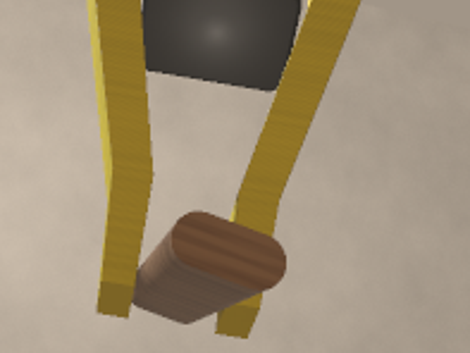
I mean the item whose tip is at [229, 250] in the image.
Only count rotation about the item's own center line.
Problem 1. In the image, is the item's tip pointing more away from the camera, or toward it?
Toward

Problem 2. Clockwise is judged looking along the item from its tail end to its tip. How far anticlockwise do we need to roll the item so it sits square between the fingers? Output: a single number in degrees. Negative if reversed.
-10

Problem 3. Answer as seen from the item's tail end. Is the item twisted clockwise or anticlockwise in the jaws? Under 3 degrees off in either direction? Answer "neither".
Anticlockwise

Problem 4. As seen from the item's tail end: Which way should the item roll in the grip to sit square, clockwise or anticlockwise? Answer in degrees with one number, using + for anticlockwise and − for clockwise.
-10
